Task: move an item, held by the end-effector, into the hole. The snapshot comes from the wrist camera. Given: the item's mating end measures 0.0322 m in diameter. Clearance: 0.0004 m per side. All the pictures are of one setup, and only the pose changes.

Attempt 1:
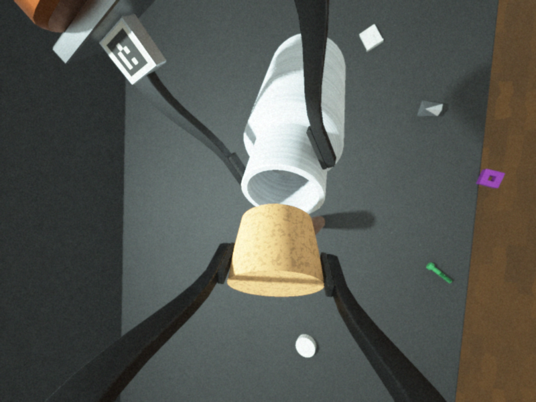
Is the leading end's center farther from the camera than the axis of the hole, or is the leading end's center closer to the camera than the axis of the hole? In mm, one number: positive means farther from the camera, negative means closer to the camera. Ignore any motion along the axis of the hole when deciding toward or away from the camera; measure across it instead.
0
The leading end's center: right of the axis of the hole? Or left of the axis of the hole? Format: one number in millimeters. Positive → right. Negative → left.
0

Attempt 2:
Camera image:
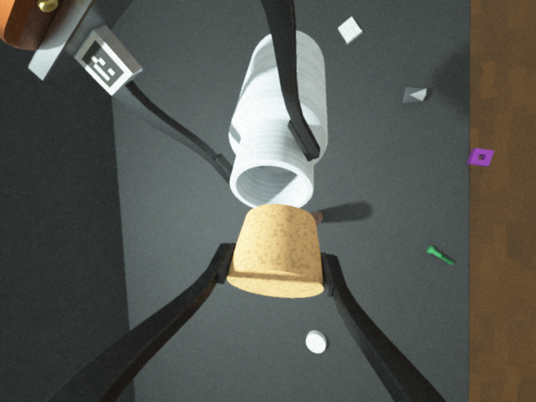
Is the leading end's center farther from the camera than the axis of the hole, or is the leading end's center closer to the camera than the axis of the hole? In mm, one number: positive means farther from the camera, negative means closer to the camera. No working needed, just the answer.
0
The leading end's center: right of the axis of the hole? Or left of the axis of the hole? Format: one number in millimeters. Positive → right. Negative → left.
6

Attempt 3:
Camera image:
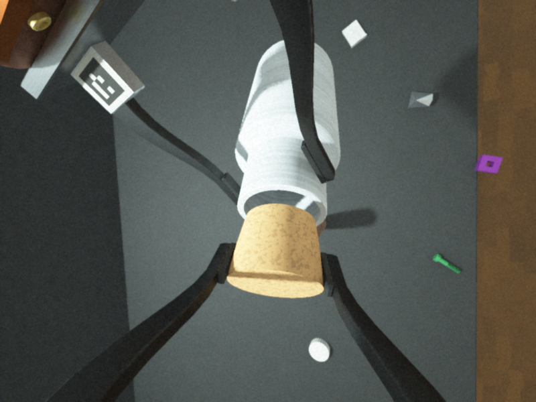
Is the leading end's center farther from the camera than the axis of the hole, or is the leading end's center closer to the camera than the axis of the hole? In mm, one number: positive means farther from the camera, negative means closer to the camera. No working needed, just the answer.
0
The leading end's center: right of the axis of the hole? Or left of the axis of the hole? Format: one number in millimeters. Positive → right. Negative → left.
0

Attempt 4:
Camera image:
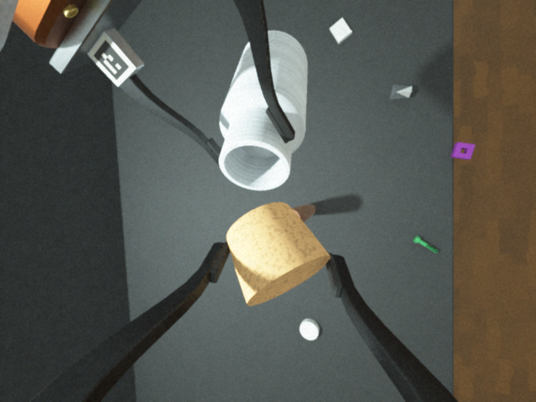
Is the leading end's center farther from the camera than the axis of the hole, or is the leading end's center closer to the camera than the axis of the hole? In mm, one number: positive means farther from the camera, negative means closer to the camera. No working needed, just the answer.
-9
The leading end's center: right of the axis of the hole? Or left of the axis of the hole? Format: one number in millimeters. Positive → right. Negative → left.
7

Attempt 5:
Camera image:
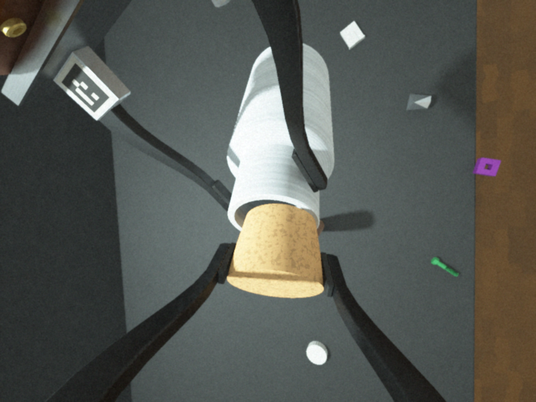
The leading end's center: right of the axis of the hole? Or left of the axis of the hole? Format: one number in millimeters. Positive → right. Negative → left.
3

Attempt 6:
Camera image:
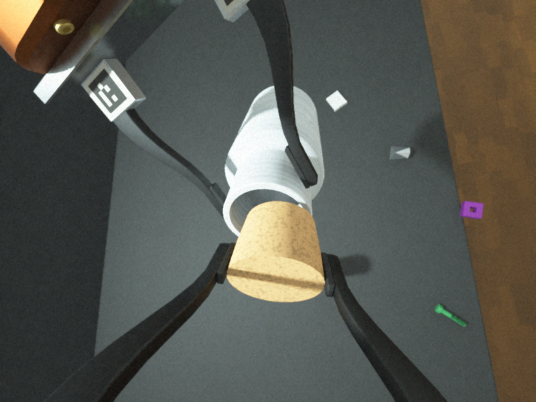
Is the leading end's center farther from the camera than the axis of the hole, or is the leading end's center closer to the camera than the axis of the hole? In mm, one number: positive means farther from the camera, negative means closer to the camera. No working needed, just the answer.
1
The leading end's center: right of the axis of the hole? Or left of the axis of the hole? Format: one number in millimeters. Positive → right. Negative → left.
6

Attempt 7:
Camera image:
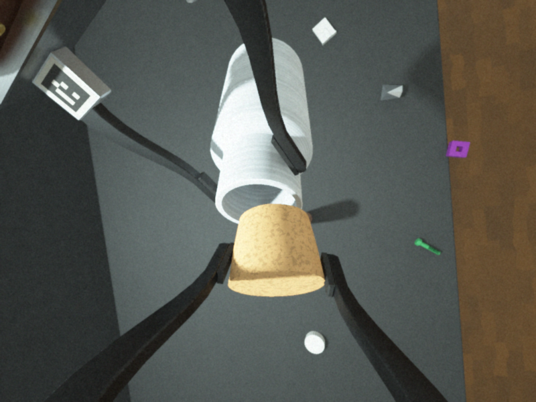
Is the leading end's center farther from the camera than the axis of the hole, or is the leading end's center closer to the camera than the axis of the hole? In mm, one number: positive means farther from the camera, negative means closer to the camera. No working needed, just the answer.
-1
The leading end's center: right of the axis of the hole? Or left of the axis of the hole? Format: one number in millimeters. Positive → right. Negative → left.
7

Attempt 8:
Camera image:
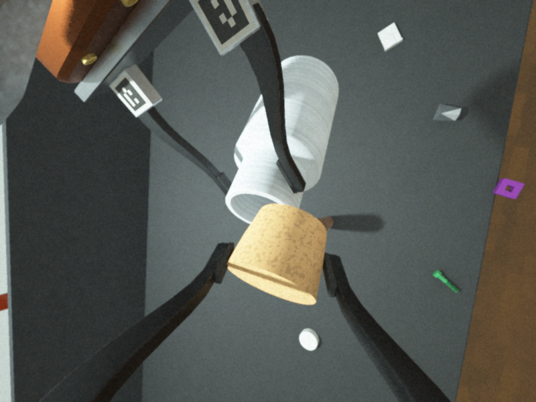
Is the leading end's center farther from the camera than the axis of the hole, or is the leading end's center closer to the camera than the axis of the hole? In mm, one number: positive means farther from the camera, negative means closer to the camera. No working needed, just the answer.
-21
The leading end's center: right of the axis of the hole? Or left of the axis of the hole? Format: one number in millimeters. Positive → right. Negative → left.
16
